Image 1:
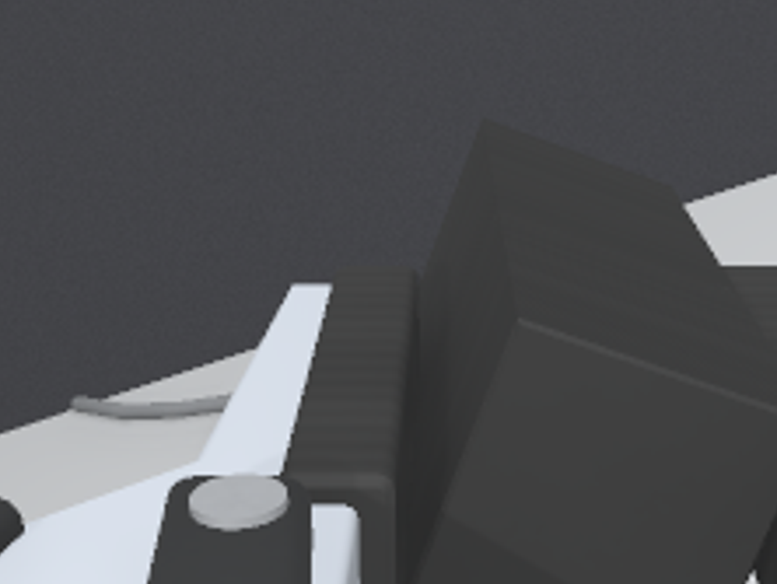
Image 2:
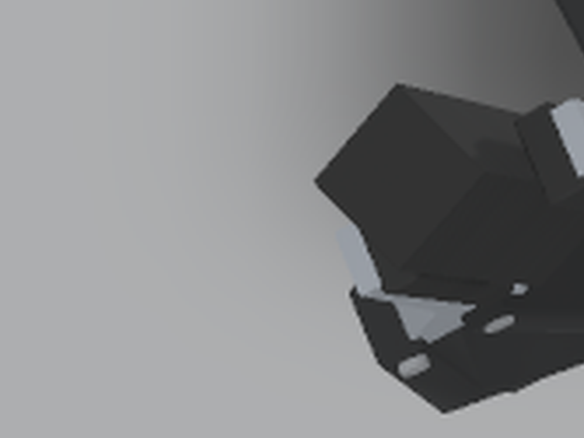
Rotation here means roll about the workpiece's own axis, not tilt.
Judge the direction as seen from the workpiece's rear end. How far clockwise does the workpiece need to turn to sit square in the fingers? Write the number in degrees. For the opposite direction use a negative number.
-20.6
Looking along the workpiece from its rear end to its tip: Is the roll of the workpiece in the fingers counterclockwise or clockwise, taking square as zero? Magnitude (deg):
Clockwise, 20.6°
